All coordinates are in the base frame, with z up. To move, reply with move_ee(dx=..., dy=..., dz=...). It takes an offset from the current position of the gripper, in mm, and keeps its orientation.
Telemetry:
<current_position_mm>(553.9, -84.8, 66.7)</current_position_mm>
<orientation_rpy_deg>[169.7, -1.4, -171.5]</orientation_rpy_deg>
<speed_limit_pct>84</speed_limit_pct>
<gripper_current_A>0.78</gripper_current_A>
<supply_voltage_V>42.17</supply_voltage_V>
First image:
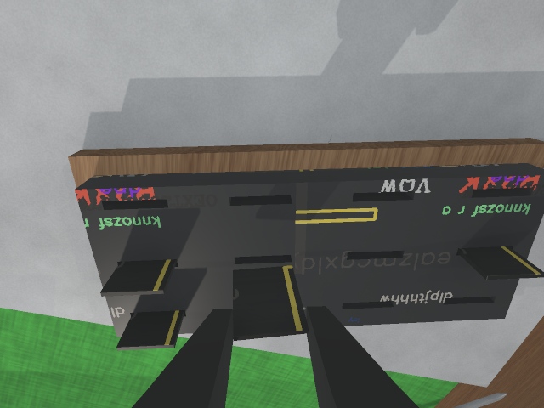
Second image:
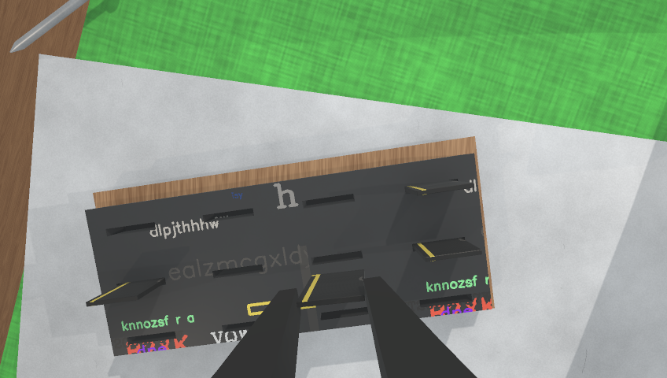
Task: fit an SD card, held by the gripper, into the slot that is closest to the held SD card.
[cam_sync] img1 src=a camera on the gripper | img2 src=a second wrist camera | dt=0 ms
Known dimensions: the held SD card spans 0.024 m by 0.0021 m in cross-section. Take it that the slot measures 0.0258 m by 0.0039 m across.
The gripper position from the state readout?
(553.9, -84.8, 66.7)
